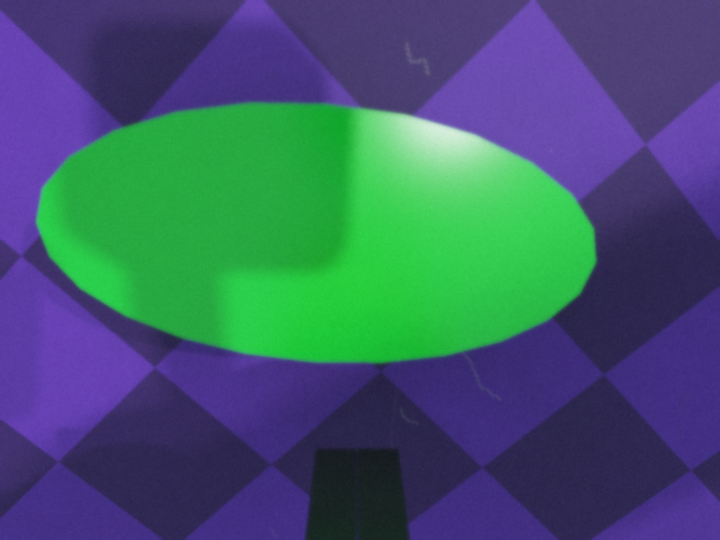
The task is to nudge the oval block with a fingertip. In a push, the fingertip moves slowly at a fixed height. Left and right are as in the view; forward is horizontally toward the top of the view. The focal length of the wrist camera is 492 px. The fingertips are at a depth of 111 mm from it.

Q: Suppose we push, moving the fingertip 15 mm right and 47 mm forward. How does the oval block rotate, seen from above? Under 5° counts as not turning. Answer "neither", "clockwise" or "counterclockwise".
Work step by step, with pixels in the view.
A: The push goes from [357, 474] to [431, 274].
In the view, it goes mostly up.
The center of mass is at [325, 225]. Projected to the push's height, it's at [323, 233].
The push's line passes right of the center of mass.
Pushing up, right of the center of mass, turns it counterclockwise.
Answer: counterclockwise

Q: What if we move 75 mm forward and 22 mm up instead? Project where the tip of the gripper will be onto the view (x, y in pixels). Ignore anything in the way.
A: [356, 131]

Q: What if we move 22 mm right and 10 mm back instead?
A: [451, 508]

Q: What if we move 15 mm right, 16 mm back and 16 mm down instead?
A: [413, 482]

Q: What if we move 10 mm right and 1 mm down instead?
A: [401, 470]

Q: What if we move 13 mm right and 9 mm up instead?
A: [420, 504]

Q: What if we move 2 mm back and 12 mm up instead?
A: [358, 523]
